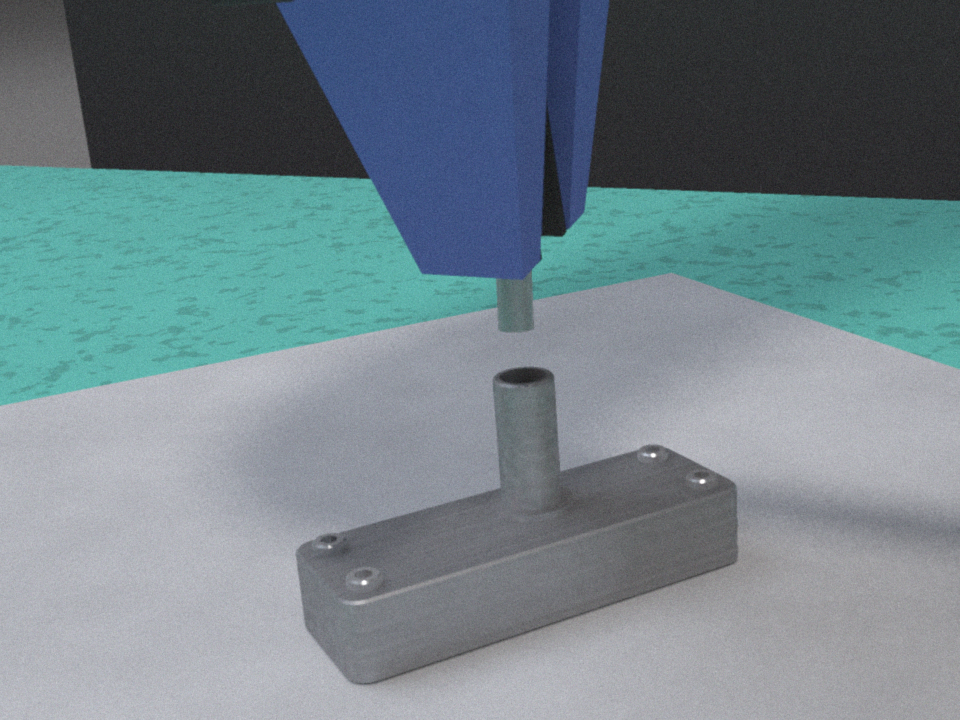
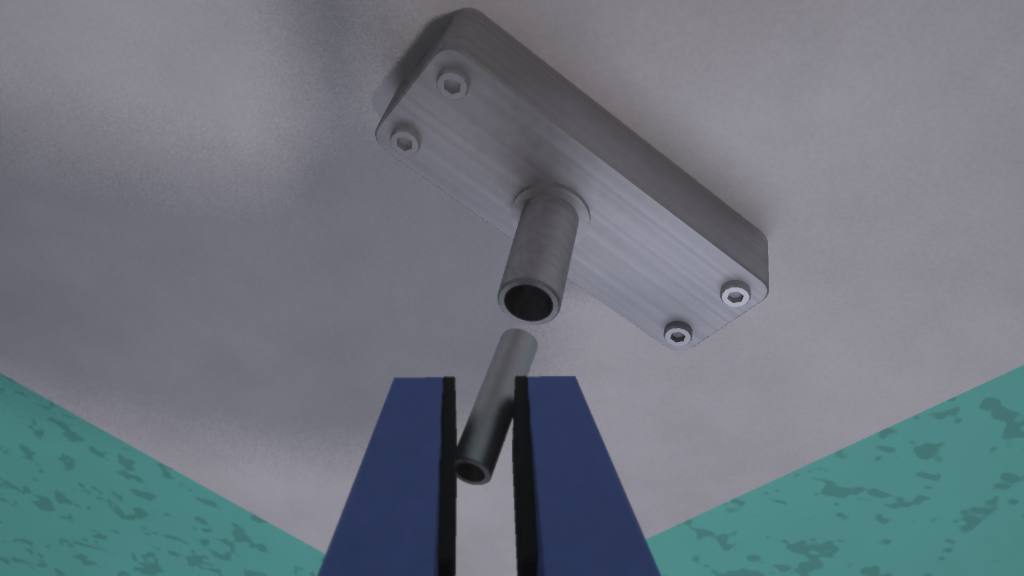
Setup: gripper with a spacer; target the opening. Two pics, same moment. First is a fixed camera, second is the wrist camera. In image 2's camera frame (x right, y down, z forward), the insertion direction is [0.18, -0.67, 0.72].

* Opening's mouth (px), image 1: (523, 375)
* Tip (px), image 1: (516, 328)
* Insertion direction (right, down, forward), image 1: [0.08, 0.95, 0.30]
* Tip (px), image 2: (519, 342)
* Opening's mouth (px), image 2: (528, 303)
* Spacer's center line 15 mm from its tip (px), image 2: (492, 413)
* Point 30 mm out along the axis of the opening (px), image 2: (492, 446)
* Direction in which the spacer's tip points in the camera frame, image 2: [0.27, -0.66, 0.70]
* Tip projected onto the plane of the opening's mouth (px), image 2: (528, 306)
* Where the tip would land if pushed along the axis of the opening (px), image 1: (519, 375)
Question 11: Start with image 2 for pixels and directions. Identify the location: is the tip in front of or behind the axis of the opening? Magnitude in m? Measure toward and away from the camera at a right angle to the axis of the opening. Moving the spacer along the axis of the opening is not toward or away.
Behind, 0.001 m
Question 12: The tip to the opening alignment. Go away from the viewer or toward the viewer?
Toward
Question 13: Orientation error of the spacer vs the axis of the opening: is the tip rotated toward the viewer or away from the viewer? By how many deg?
Toward, 1.4 deg
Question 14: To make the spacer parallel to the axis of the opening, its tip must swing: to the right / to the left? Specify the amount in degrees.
Left, 4.9 deg
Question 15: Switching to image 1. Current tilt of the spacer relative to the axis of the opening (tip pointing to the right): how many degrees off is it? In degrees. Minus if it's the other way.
-1.8
